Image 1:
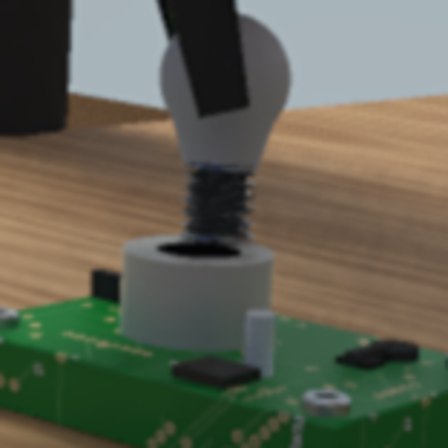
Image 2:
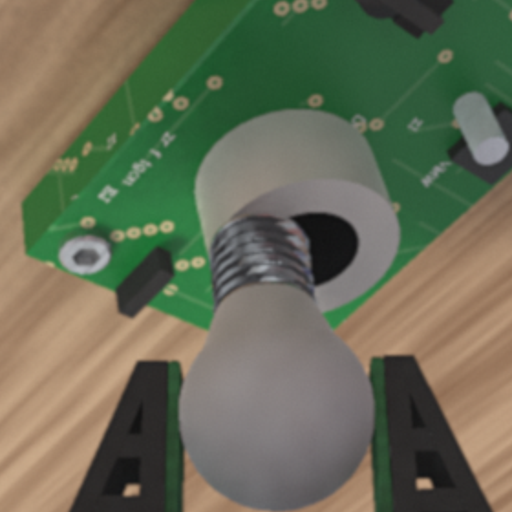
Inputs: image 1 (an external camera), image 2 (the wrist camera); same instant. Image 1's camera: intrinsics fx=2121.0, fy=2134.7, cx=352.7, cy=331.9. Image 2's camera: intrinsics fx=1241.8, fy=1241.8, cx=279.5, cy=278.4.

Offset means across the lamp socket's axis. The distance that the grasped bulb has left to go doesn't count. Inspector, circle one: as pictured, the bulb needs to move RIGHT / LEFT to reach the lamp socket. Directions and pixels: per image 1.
Left
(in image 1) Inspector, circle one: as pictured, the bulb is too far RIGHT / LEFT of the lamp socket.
Right
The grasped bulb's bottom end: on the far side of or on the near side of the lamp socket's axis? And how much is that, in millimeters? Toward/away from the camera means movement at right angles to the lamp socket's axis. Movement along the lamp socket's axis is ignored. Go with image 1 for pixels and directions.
Far side, 6.2 mm
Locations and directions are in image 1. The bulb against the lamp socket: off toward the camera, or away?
away
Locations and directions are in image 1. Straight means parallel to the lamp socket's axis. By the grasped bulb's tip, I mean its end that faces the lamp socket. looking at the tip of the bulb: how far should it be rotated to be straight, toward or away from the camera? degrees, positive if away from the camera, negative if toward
+6.0°
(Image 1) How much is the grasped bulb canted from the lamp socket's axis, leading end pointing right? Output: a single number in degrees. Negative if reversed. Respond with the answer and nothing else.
0.0
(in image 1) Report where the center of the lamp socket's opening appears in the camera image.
(199, 250)
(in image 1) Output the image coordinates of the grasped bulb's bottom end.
(216, 239)
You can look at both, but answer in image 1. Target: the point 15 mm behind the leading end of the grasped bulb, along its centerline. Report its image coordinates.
(221, 143)
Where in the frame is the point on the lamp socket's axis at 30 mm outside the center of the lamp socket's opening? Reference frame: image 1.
(209, 54)
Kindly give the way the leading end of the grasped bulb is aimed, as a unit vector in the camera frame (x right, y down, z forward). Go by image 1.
[-0.06, 0.99, 0.13]
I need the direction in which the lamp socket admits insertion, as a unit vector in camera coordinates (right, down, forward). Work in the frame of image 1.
[-0.07, 0.97, 0.23]
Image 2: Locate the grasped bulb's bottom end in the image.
(258, 245)
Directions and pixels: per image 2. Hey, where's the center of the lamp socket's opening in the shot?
(306, 252)
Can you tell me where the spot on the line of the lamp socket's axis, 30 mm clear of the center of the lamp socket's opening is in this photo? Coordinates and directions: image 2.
(365, 449)
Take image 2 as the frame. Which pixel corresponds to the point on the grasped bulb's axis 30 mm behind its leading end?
(281, 450)
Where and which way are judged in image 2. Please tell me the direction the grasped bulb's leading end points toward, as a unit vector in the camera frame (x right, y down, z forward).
[-0.09, -0.72, 0.69]
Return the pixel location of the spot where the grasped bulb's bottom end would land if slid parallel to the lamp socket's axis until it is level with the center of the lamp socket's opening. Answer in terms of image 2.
(257, 242)
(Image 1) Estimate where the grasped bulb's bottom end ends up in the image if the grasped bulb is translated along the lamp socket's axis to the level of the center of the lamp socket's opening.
(216, 243)
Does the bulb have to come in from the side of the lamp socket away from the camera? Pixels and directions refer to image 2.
No
